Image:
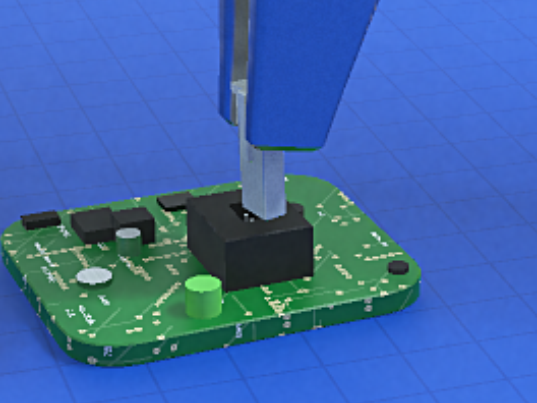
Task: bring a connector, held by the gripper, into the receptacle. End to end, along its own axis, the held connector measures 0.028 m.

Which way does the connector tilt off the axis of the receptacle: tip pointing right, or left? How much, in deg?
Right, 2°
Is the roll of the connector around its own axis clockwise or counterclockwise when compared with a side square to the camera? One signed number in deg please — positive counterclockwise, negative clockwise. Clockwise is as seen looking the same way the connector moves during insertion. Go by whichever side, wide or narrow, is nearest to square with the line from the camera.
33
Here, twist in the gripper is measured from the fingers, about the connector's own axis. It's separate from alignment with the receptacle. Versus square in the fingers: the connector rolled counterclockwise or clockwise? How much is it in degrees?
Counterclockwise, 12°
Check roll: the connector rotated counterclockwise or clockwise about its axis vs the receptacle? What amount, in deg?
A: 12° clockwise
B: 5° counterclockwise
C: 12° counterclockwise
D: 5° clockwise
C
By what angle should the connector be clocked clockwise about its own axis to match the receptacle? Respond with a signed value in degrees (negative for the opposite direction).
12
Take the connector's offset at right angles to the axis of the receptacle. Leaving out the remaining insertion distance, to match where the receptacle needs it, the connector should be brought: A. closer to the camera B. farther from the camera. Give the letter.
B
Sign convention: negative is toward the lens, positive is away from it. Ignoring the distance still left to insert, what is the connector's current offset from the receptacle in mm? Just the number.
-8.0
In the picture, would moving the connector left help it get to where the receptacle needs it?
Yes
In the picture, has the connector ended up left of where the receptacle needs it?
No
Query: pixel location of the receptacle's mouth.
[248, 210]
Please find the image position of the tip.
[264, 210]
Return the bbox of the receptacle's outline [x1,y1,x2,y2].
[227, 200, 270, 222]
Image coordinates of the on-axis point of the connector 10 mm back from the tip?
[262, 167]
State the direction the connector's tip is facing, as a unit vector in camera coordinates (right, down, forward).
[-0.01, 0.87, 0.49]
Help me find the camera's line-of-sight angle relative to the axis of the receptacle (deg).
65°
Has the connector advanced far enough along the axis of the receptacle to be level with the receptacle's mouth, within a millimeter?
No
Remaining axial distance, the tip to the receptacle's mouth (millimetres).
3.7 mm
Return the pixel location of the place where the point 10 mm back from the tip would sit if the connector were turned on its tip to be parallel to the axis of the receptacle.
[263, 167]
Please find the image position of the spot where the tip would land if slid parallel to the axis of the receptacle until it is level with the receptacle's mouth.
[264, 226]
